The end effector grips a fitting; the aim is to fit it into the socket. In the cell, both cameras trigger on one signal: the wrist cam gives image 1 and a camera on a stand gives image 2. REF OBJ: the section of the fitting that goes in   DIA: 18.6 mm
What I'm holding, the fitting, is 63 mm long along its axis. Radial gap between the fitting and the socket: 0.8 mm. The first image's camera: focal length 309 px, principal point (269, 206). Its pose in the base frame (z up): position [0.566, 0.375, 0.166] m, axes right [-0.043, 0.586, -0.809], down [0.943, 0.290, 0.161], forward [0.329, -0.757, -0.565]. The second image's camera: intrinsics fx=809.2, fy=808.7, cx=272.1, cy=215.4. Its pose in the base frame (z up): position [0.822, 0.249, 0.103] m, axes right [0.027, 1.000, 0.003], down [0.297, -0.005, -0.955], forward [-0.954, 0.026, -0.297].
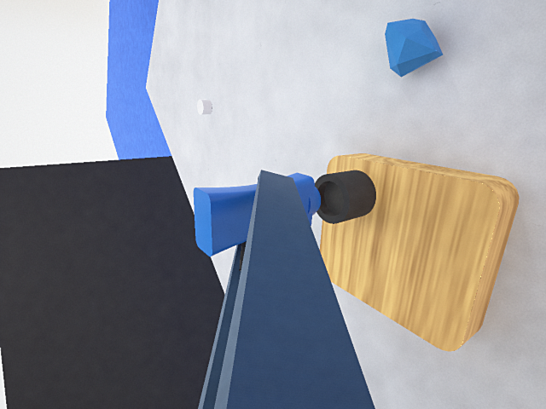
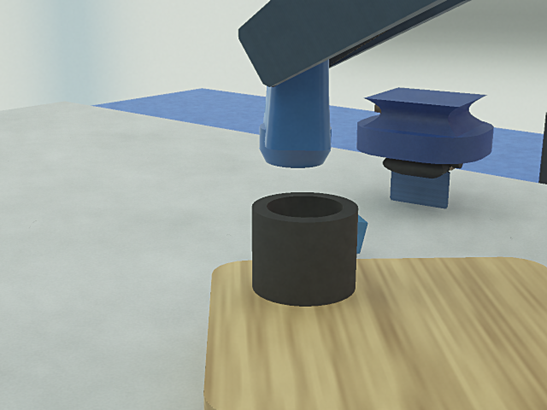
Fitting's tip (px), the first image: (310, 198)
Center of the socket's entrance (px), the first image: (329, 199)
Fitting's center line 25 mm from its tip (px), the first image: (273, 206)
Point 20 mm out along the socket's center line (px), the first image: (302, 204)
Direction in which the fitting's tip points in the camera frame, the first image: [0.80, -0.17, 0.58]
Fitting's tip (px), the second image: (294, 161)
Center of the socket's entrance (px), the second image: (304, 206)
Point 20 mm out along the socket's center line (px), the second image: (306, 131)
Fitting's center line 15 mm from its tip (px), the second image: (296, 103)
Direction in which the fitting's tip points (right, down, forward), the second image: [-0.02, 0.95, 0.30]
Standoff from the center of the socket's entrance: 11.9 mm
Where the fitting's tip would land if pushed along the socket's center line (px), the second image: (294, 204)
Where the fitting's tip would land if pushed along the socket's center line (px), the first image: (326, 195)
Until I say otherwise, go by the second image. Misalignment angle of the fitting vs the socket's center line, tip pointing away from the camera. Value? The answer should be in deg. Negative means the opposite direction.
0
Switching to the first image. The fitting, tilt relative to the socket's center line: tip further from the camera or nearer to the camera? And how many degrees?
Further, 1 degree
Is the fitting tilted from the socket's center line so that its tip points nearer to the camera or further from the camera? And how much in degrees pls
Further, 1 degree
